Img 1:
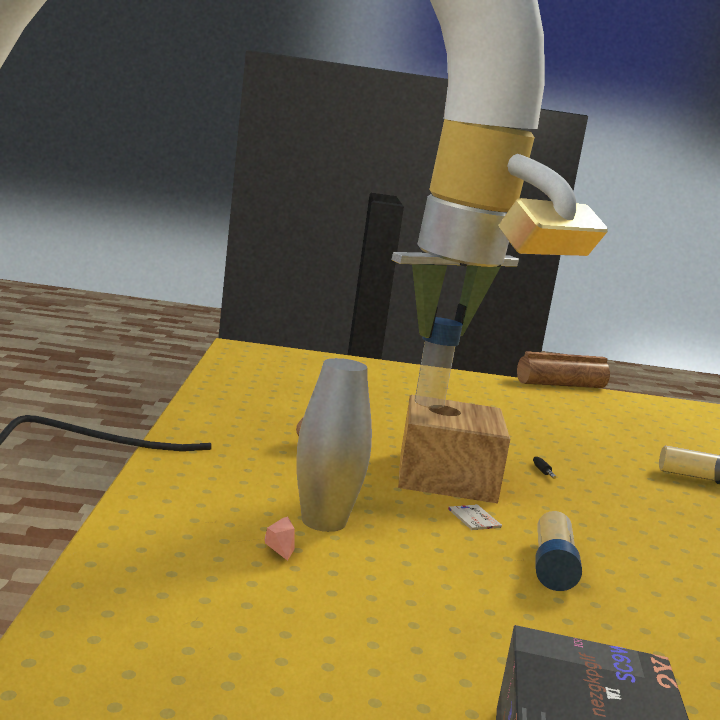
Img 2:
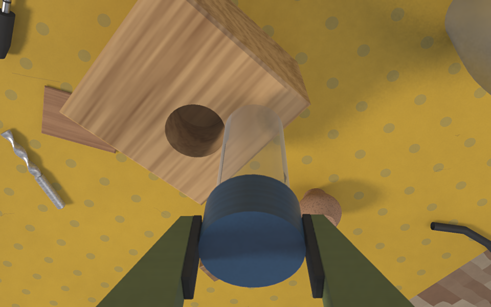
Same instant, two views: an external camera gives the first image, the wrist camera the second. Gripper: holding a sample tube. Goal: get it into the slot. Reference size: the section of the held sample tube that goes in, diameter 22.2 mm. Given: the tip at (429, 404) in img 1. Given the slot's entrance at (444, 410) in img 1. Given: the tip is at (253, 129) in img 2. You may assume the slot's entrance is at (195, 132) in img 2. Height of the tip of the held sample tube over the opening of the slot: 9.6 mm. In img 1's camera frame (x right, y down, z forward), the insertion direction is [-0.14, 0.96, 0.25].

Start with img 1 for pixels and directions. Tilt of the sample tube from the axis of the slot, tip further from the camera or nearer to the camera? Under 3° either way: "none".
none
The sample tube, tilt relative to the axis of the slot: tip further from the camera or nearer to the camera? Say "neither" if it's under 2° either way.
neither
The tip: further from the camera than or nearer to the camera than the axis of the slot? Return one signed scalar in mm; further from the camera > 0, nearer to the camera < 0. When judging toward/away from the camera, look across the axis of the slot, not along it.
-22
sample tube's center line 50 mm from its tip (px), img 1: (441, 338)
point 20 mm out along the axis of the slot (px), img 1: (448, 385)
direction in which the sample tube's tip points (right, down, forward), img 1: [-0.15, 0.96, 0.24]
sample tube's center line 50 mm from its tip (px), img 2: (252, 218)
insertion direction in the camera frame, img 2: [0.00, -0.54, 0.84]
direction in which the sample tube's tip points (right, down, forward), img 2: [0.03, -0.54, 0.84]
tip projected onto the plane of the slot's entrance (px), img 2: (253, 118)
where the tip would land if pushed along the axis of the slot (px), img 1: (427, 416)
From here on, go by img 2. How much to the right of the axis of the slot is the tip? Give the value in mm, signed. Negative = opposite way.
+23
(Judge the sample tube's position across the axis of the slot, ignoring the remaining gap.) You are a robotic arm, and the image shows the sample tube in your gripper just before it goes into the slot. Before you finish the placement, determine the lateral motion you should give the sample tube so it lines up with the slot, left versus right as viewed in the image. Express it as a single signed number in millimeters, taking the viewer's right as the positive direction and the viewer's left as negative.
-23 mm
